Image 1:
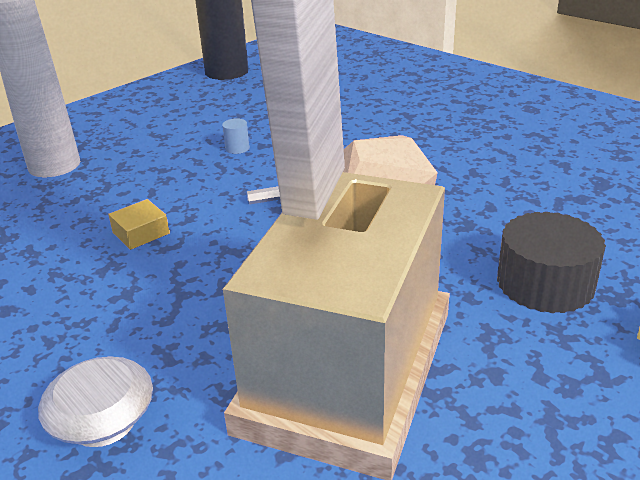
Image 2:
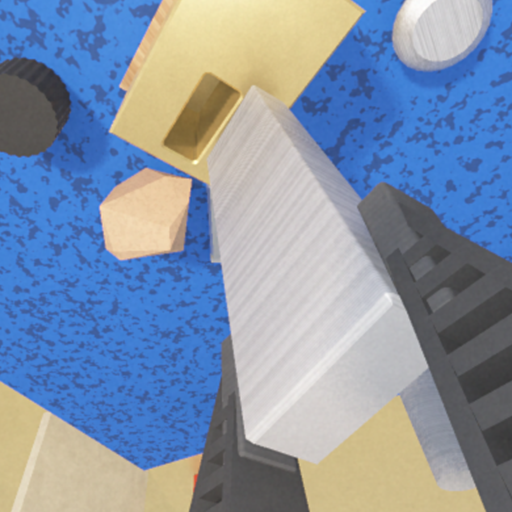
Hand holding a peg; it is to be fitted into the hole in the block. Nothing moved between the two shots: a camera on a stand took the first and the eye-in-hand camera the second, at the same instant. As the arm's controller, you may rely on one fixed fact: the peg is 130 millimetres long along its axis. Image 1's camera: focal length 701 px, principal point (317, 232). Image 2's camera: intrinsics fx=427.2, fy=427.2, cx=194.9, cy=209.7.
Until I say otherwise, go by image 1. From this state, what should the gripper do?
Swing the peg's tail end 2.2 degrees right and 7.6 degrees to the far side, pivoting on its tip. Shift the peg 18.6 mm right and 2.8 mm to the far side. Then slide it straight in.
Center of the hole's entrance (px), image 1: (358, 204)
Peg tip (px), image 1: (314, 191)
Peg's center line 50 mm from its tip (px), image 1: (303, 87)
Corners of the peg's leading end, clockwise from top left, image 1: (313, 166), (342, 170), (316, 220), (285, 215)
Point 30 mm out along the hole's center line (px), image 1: (357, 142)
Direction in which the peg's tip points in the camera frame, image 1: [0.08, 0.75, 0.65]
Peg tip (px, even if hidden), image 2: (244, 131)
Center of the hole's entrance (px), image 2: (200, 121)
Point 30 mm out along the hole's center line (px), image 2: (198, 153)
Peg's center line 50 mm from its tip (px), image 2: (264, 181)
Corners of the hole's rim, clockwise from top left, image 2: (206, 72), (242, 94), (195, 163), (161, 145)
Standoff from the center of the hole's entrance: 8.7 mm
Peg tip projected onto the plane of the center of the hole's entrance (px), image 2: (242, 123)
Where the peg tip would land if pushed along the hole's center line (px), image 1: (315, 209)

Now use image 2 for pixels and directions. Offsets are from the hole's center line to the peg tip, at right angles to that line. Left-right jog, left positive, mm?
18.7 mm

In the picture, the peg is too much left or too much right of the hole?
Too much right

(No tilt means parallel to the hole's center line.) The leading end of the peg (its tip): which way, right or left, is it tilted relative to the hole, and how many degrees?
Left, 4.1°

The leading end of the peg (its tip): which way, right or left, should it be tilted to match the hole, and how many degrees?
Right, 4.1°
